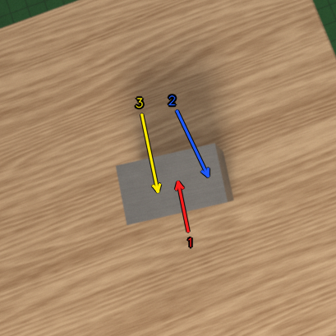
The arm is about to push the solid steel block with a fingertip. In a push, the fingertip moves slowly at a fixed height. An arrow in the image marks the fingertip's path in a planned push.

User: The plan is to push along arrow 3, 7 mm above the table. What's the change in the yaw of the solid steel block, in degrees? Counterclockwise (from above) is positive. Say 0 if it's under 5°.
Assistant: 34
